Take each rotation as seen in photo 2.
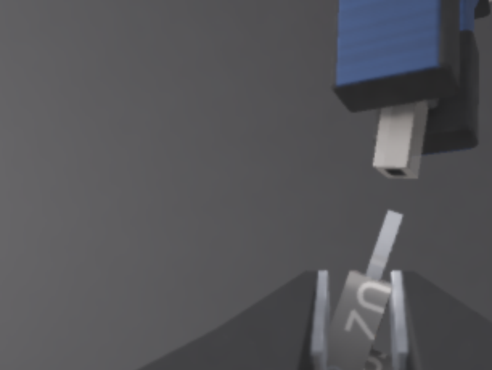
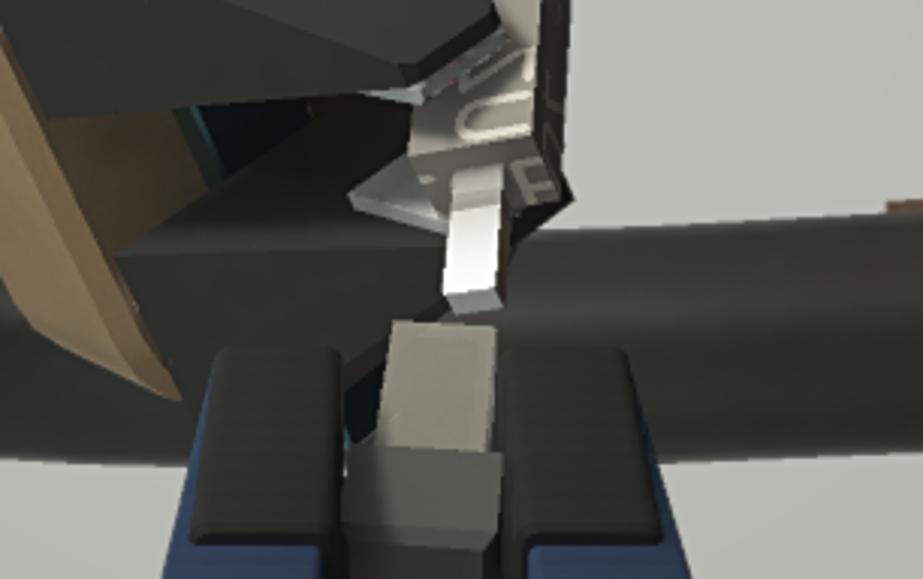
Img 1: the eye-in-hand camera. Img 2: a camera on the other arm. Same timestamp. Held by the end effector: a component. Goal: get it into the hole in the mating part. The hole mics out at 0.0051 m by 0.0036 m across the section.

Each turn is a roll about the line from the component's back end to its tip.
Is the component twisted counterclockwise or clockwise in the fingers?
Clockwise
